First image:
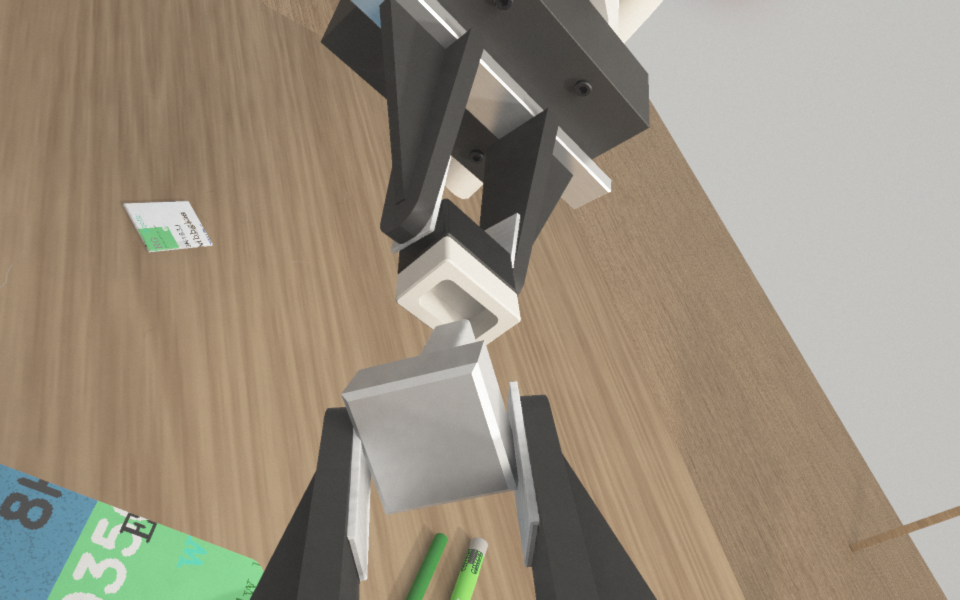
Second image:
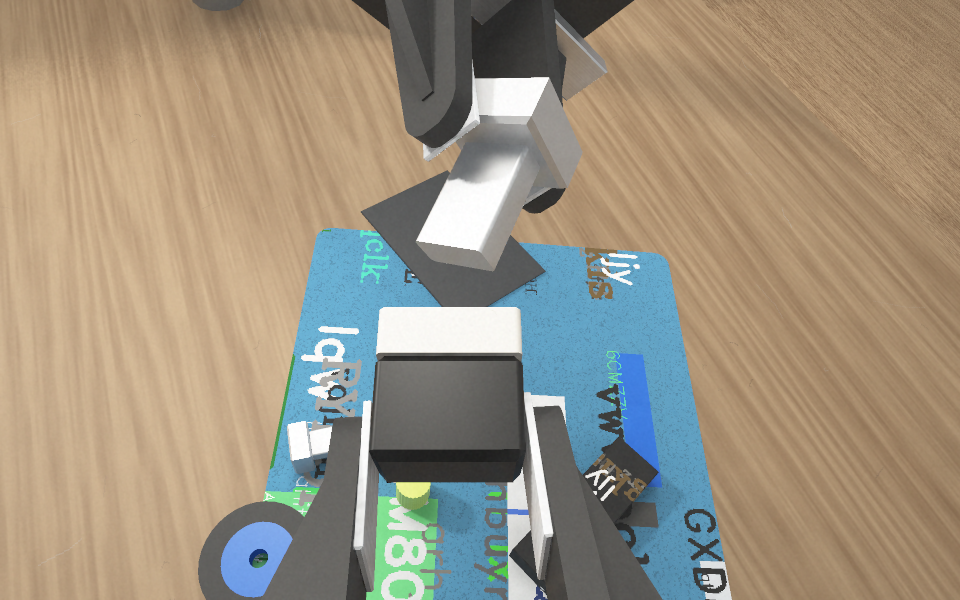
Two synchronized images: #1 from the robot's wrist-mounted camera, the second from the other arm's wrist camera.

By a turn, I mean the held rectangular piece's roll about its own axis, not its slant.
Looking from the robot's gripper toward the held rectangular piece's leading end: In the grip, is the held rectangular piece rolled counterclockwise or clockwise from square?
counterclockwise
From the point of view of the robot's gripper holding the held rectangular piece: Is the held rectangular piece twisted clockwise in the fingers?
no
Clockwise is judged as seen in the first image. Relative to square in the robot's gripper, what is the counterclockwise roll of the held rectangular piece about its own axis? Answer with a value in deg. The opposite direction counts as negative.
+15
